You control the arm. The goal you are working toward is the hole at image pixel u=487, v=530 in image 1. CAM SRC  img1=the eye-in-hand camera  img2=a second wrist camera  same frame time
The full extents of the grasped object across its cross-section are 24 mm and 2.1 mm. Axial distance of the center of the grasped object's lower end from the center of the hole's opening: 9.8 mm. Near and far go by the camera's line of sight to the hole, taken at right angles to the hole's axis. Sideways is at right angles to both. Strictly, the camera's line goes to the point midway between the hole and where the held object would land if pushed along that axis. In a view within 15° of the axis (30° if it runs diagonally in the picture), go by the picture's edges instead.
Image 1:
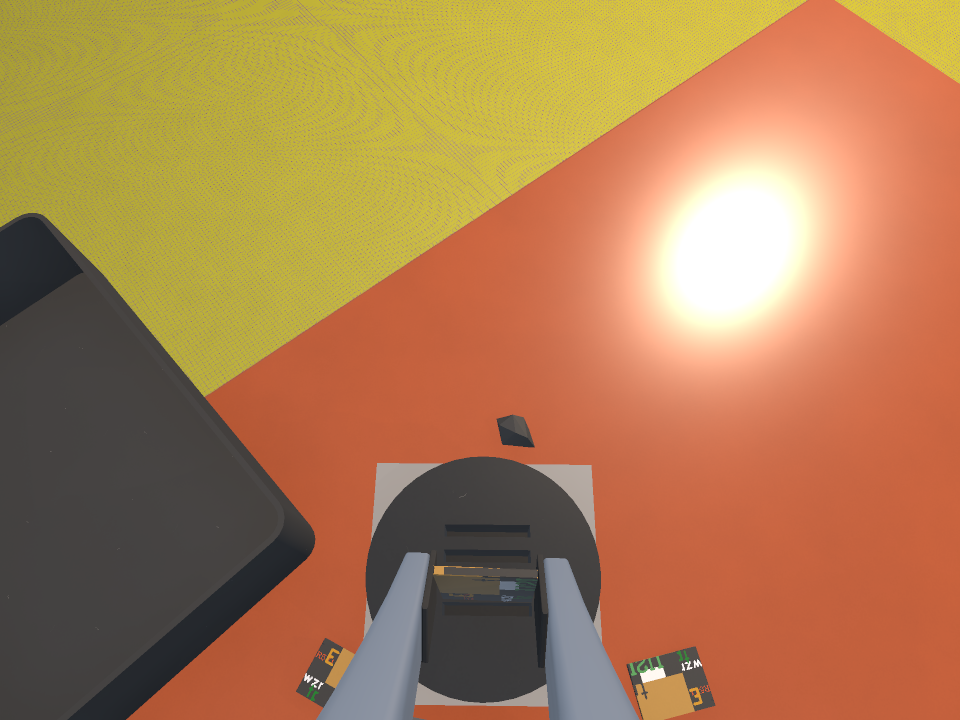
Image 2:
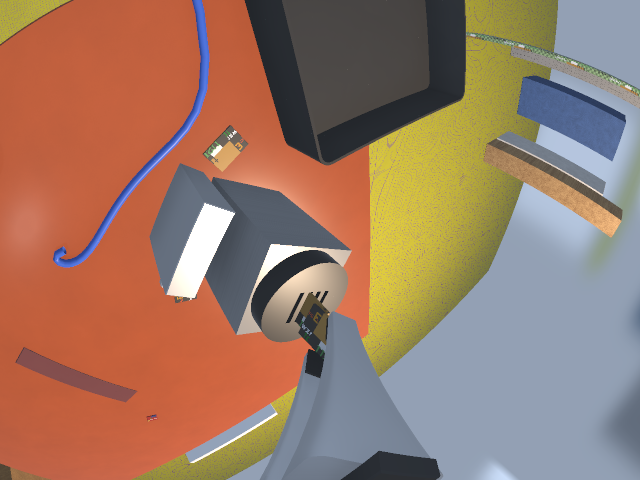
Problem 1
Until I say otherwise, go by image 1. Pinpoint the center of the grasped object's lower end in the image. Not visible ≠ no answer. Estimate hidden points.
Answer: x=487, y=596
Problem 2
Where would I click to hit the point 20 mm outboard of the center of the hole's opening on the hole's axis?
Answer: x=487, y=517
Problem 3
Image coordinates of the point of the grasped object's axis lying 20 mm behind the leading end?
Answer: x=486, y=582
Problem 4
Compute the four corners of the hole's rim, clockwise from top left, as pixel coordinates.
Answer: x=444, y=524, x=530, y=525, x=530, y=537, x=444, y=536
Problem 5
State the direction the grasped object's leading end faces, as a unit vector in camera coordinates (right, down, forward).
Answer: [0.02, 0.49, 0.87]
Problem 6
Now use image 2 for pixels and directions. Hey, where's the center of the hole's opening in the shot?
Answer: x=319, y=305
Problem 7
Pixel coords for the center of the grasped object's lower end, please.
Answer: x=306, y=318
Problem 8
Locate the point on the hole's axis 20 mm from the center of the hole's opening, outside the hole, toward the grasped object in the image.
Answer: x=337, y=325
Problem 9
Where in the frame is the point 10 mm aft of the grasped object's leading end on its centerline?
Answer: x=316, y=328
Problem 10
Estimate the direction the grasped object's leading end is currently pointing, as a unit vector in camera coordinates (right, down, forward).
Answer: [-0.66, -0.52, 0.54]
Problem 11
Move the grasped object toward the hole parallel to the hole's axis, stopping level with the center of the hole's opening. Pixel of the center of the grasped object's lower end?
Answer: x=297, y=308
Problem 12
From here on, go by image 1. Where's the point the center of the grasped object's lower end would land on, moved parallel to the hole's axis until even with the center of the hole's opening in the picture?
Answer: x=487, y=599
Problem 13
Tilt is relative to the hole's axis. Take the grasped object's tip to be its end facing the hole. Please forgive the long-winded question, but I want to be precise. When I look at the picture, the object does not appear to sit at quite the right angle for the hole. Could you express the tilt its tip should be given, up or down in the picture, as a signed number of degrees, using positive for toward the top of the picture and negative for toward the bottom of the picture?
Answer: +5.1°
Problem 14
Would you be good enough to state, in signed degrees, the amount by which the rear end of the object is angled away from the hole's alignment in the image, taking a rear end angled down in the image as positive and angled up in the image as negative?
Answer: -5.1°
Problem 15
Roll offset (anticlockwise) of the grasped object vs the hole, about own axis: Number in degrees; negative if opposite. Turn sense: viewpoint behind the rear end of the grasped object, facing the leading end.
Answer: -1.6
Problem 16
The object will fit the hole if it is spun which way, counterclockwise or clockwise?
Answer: counterclockwise
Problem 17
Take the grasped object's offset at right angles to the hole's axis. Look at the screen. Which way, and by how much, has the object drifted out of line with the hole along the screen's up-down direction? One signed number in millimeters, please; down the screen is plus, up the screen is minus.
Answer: +19.2 mm
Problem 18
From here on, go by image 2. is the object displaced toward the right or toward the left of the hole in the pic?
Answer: toward the left
